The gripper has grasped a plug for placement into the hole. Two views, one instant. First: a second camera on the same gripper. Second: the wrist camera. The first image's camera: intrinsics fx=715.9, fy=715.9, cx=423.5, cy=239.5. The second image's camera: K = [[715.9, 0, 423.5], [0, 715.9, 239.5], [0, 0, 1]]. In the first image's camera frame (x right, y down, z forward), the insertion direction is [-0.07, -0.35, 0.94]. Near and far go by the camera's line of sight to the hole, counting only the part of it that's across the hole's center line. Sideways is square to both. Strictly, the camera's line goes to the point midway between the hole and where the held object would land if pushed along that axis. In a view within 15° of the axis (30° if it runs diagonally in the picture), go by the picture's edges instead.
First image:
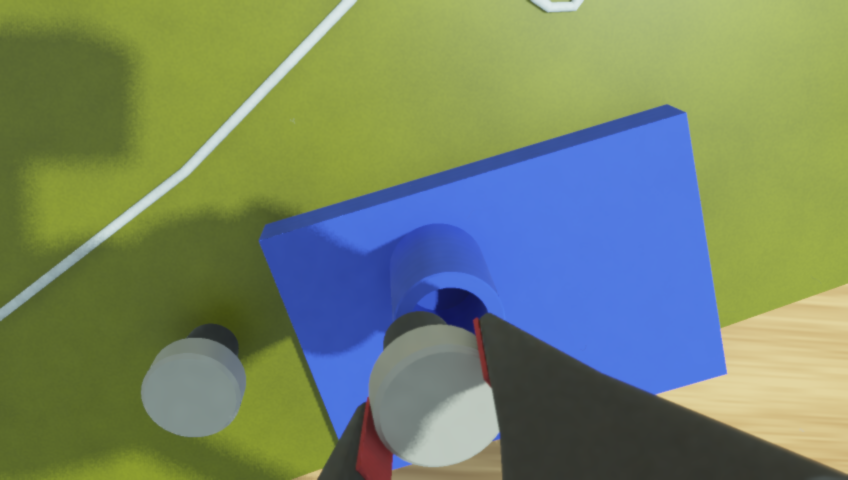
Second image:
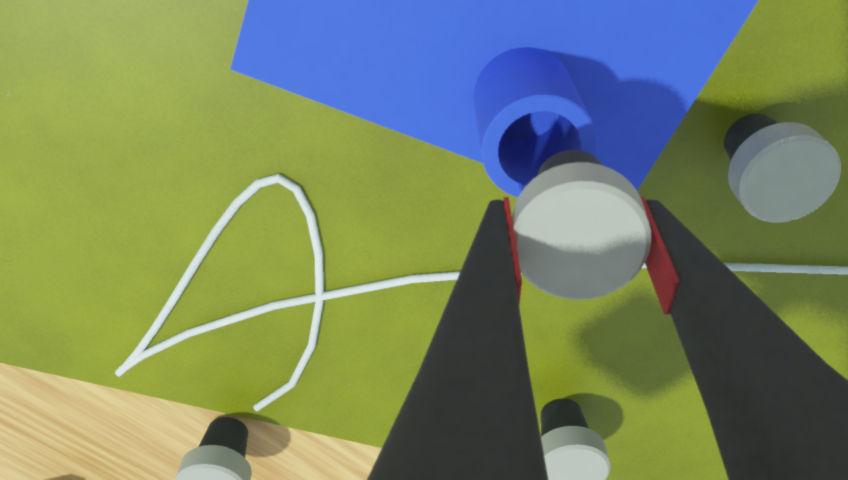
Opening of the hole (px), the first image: (449, 324)
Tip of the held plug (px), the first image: (417, 343)
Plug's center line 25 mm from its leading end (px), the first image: (441, 404)
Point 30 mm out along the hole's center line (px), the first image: (466, 400)
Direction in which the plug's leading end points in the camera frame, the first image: [-0.18, -0.31, 0.93]
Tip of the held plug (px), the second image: (571, 182)
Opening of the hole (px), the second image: (539, 150)
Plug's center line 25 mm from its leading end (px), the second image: (579, 240)
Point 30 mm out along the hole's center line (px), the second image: (561, 220)
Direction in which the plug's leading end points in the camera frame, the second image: [0.12, -0.50, 0.86]
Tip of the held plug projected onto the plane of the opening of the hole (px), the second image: (566, 167)
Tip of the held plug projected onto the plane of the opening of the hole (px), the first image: (415, 328)
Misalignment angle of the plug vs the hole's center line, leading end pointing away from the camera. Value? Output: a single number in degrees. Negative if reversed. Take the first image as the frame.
1
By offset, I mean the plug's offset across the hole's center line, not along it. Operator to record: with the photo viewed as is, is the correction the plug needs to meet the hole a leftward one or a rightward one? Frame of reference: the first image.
Rightward
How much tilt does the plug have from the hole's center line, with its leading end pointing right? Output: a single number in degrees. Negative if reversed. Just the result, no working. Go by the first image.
-7
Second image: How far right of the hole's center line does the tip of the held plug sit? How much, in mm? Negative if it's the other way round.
4
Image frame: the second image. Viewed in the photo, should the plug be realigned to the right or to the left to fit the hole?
Left
